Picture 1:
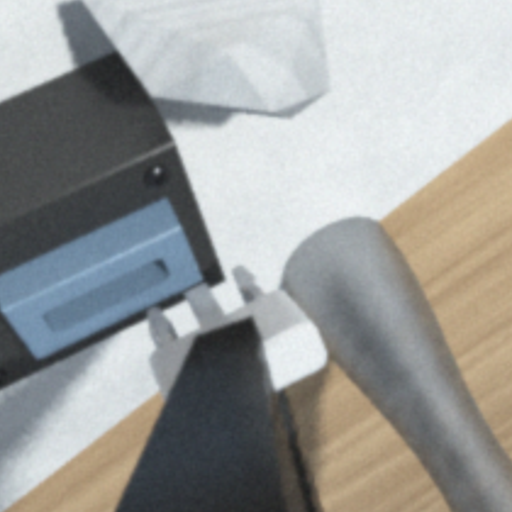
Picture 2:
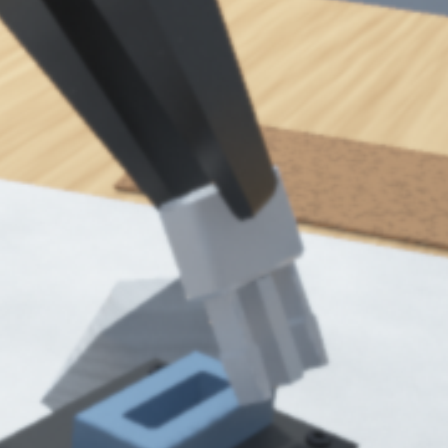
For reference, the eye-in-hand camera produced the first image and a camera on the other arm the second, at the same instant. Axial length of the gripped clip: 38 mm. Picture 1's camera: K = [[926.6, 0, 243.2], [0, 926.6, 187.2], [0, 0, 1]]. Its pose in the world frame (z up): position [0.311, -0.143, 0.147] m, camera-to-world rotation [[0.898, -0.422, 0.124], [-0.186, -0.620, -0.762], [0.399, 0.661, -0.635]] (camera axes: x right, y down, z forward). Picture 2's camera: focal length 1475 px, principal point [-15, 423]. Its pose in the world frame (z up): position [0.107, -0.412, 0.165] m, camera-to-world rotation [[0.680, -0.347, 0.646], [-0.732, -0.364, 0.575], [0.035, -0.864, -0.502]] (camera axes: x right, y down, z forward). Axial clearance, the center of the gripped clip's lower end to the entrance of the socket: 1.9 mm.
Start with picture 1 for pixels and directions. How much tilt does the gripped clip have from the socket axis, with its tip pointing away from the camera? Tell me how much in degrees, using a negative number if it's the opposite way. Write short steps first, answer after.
If it were straight, the gripped clip would be seen about 55° from end-on
It's seen about 24° from end-on
Its rear end leans 55 - 24 = 31° nearer to the camera, so its tip points further from the camera
Final answer: 31
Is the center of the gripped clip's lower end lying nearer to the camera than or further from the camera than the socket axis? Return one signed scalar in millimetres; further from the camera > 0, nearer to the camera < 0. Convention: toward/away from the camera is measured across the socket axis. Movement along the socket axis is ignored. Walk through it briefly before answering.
Picture 1: tip at [200, 300], socket at [107, 295]
Picture 2: tip at [285, 384], socket at [178, 399]
Let g be the gap along the axis, d the offset away from picture 1's camera, and s the offset to the right in picture 1
s ≈ 15.9 mm
In picture 1 it looks 8.0 mm out along the axis: 0.8 g + 0.61 d - 0.03 s = 8.0
In picture 2 it looks 4.8 mm out along the axis: 0.88 g - 0.27 d + 0.4 s = 4.8
Solving: g = 1.8 mm, d = 11.6 mm
Final answer: 11.6
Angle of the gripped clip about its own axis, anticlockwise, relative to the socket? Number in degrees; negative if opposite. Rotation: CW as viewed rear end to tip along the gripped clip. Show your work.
Across its tip, its midline runs from [152, 323] to [247, 276]
Matched to the socket, that would run from [152, 323] to [247, 276]
So it's rolled about 0°
Final answer: 0
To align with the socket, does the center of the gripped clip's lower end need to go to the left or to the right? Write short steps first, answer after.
Tip at [200, 300], socket at [107, 295]
Gap along the axis ≈ 1.9 mm
Pushed straight in, it lands at [196, 293]
Its miss has a component of 82.0 px to the right
Scale that way ≈ 5.16 px/mm
Offset = 82.0 / 5.16 = 15.9 mm
Final answer: left
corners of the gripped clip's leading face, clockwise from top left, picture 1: [146, 310], [241, 263], [252, 289], [158, 336]
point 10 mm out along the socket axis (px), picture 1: [124, 336]
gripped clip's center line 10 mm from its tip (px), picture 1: [211, 318]
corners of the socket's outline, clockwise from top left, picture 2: [118, 415], [202, 369], [235, 383], [153, 431]
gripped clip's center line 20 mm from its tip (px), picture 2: [249, 278]
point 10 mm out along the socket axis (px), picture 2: [184, 349]
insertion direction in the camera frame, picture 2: [-0.04, 0.86, 0.50]
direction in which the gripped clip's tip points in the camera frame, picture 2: [0.34, 0.93, 0.12]
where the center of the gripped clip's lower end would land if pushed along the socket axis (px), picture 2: [283, 393]
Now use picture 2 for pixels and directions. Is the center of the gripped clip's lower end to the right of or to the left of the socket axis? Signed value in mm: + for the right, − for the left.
18.3
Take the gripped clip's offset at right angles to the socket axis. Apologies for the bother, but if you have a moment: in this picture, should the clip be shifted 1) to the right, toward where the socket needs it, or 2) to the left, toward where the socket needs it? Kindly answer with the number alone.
2
